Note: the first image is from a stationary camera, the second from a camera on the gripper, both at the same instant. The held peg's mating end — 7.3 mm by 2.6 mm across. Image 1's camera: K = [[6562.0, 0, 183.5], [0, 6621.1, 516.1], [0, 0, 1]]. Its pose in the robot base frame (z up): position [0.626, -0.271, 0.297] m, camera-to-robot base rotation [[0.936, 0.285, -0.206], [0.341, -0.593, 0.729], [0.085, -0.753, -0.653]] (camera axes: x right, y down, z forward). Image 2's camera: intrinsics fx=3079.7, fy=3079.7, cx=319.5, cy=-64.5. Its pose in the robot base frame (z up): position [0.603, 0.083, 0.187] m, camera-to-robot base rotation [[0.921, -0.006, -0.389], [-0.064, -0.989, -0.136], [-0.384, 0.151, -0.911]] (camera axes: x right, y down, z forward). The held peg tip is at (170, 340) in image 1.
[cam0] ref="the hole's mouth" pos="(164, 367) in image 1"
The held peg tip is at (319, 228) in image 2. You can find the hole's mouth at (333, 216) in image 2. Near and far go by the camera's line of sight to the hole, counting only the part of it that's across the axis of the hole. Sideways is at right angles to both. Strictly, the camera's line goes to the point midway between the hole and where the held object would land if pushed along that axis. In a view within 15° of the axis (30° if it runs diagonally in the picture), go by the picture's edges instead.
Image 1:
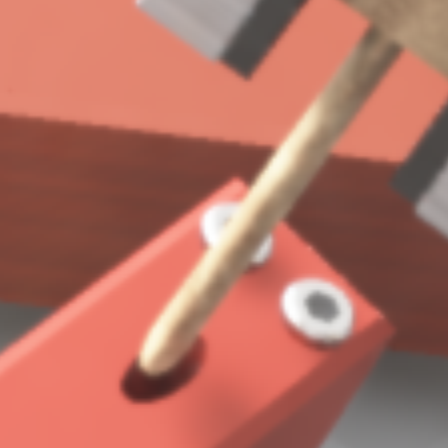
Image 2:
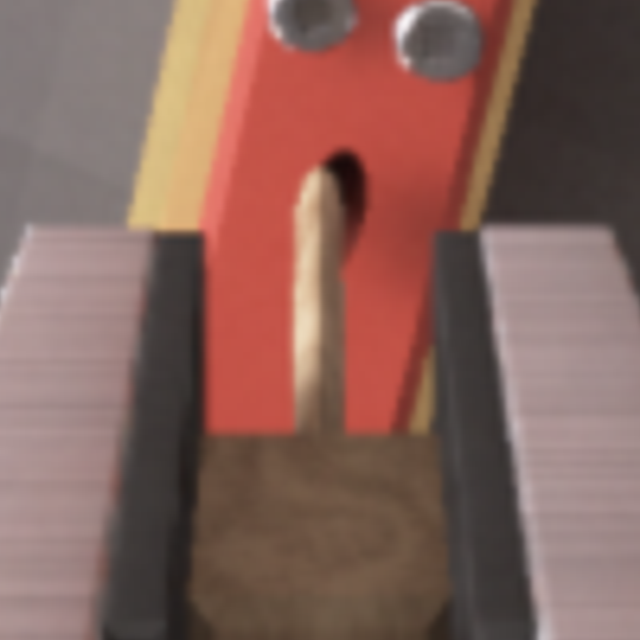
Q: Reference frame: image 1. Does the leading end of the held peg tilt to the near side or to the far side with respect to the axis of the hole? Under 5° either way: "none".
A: none

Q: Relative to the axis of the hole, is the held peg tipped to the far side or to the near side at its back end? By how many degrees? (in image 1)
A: 1° to the near side

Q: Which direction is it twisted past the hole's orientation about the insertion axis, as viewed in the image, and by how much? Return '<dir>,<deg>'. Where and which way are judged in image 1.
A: counterclockwise,12

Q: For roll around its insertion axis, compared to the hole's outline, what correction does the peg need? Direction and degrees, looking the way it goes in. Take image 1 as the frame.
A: Clockwise 12°

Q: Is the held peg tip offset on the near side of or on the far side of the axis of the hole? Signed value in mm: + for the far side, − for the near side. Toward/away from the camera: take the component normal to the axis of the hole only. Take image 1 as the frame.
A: 0

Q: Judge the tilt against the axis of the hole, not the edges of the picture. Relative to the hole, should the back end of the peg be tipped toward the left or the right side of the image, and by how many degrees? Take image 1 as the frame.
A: Toward the left side, 3 degrees

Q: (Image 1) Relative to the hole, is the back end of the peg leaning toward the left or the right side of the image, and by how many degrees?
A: Toward the right side, 3 degrees

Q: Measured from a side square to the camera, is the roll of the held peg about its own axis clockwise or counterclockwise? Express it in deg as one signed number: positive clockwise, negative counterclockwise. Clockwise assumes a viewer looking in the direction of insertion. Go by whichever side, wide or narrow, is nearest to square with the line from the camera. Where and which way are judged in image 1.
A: 0
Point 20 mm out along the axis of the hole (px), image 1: (276, 183)
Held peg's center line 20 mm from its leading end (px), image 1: (294, 166)
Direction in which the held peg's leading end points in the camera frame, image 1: [-0.39, 0.51, 0.77]
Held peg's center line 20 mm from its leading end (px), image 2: (319, 366)
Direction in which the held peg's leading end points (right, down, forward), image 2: [0.00, -0.26, 0.97]
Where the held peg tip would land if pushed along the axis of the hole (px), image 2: (322, 214)
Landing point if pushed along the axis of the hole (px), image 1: (157, 361)
